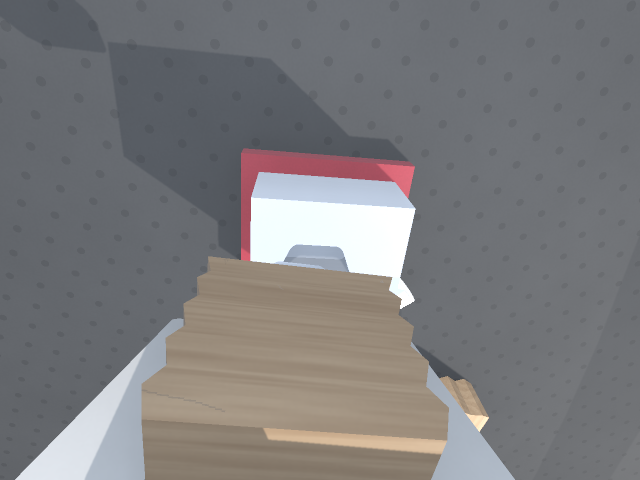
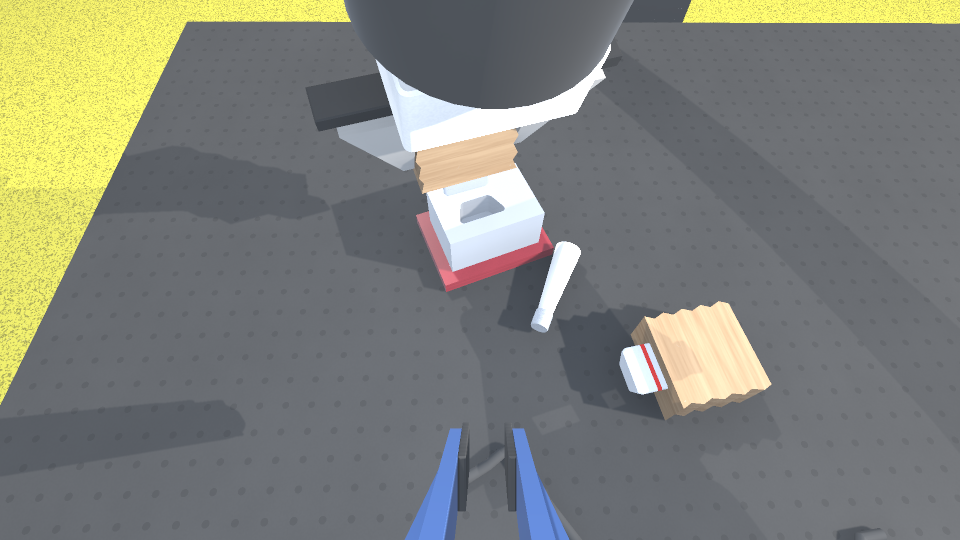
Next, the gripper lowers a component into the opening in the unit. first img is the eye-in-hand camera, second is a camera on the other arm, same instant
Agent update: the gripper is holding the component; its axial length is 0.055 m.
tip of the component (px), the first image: [297, 278]
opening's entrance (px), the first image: [315, 262]
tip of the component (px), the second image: [464, 183]
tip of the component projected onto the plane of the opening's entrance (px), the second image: [464, 205]
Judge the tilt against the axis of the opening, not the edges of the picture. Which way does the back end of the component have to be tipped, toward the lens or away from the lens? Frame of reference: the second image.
Toward the lens
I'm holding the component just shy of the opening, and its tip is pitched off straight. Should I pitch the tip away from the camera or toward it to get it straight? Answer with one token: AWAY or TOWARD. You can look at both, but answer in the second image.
AWAY
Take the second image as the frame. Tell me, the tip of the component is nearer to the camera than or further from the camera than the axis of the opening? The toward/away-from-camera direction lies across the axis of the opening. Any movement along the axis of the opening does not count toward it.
further
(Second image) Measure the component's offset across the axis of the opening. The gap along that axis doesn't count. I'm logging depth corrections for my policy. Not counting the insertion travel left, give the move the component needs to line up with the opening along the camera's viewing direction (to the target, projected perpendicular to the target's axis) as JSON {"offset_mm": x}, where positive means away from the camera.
{"offset_mm": -1.5}
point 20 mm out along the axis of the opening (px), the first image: [319, 299]
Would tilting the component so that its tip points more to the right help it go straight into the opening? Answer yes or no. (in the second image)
no
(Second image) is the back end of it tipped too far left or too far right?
left
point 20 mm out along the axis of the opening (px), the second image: [479, 180]
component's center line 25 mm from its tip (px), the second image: [460, 143]
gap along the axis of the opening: 16.5 mm
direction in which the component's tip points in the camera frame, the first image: [-0.04, -0.41, 0.91]
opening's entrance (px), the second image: [479, 207]
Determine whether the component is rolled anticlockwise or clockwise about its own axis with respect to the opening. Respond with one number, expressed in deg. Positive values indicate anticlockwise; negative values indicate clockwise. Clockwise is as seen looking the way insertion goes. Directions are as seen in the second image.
-3.2
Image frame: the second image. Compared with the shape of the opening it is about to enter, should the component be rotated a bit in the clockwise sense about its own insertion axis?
No
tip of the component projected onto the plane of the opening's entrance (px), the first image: [297, 250]
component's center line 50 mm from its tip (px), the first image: [292, 445]
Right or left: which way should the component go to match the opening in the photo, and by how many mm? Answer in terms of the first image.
Right, 5.6 mm
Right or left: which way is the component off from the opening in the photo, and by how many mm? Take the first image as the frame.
Left, 5.6 mm
